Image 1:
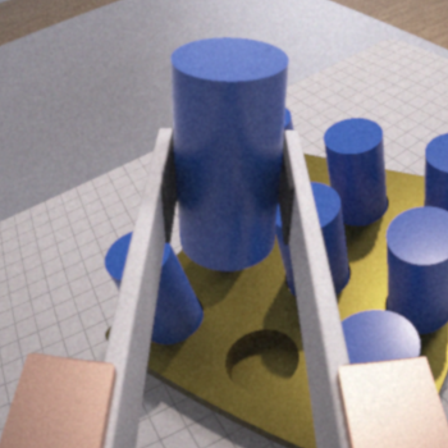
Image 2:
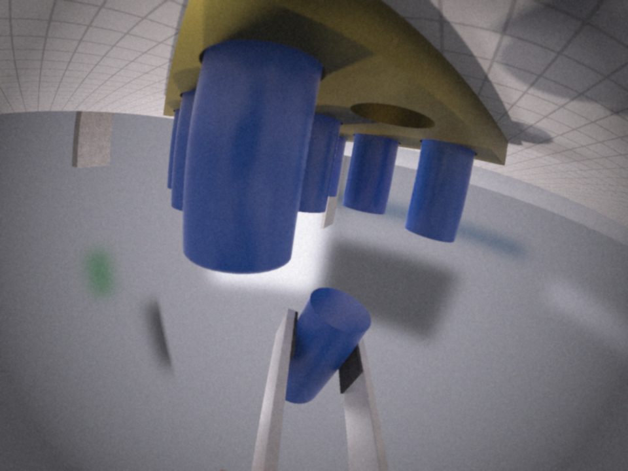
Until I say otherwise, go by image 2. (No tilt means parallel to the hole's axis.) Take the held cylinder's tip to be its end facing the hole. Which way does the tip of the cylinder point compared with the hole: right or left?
Right

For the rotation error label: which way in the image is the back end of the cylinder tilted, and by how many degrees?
Left, 14.2°

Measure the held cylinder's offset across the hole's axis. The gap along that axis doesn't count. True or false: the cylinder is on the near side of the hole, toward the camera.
True

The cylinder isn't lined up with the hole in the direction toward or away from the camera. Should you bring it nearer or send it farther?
Farther

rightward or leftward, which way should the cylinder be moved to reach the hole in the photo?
rightward
